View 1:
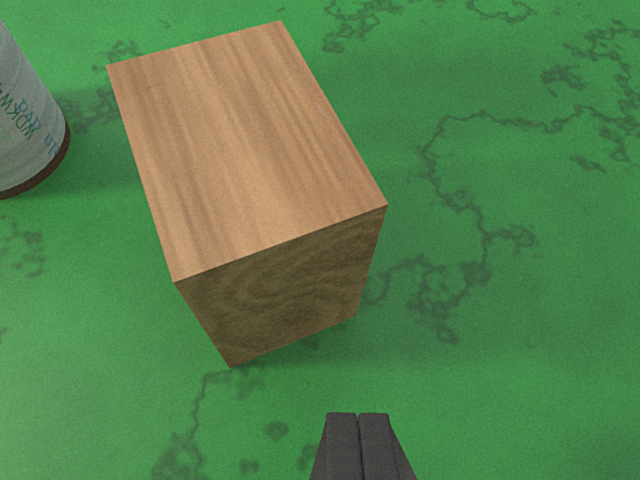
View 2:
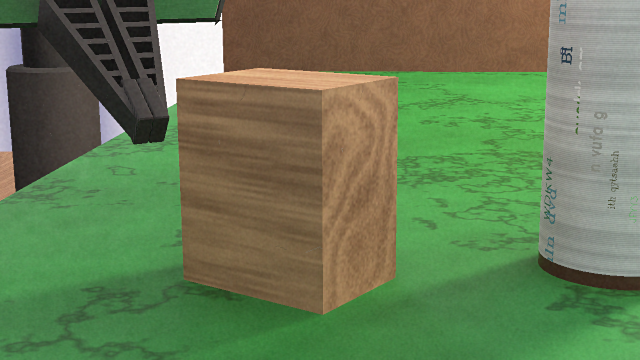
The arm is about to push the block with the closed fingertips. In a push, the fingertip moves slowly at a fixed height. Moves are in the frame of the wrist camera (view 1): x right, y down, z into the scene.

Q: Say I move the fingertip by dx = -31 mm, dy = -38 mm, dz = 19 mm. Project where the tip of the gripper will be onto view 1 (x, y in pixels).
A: (226, 248)

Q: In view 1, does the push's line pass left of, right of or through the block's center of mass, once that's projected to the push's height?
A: Left of it

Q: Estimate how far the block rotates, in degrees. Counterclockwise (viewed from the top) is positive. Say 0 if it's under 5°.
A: -19

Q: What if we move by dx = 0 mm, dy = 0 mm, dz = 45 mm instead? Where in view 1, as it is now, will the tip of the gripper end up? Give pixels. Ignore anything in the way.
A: (344, 372)

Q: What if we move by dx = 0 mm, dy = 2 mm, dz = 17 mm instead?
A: (349, 411)

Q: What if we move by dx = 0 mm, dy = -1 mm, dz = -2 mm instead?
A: (356, 433)
